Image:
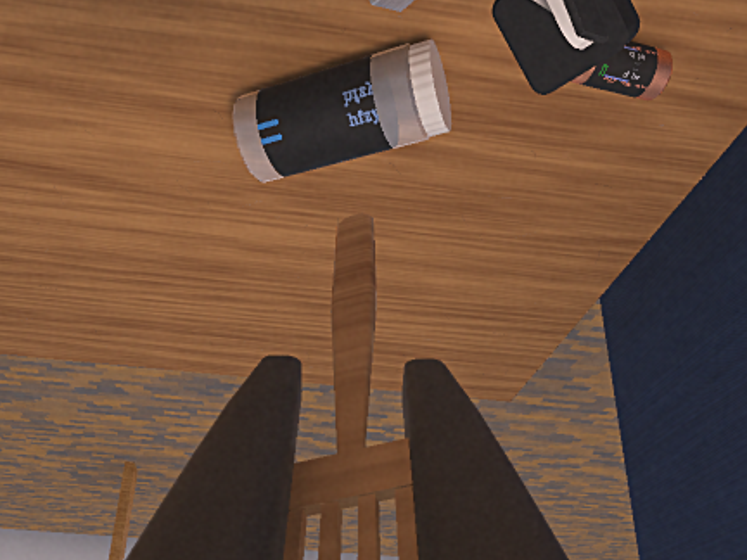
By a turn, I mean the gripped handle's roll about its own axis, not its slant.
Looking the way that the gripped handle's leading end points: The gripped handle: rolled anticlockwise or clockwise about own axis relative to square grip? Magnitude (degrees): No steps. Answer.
anticlockwise, 18°
